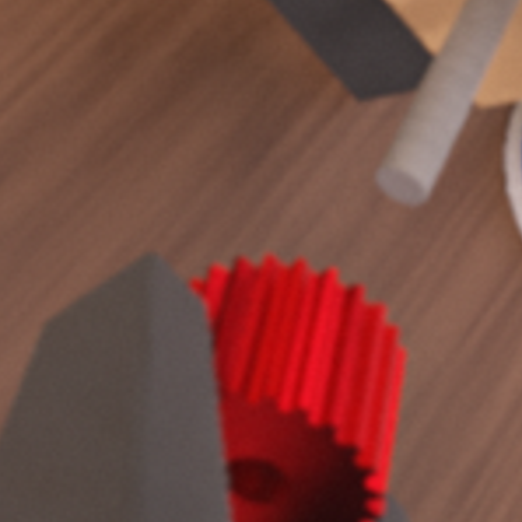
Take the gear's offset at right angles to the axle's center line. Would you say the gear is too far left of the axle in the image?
Yes

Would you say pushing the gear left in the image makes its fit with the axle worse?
Yes

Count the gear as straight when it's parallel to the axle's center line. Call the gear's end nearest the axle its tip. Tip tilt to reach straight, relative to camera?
16° toward the camera.

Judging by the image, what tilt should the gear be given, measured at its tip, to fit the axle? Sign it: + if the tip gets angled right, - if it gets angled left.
11°

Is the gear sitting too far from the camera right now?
No

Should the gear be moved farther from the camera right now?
Yes
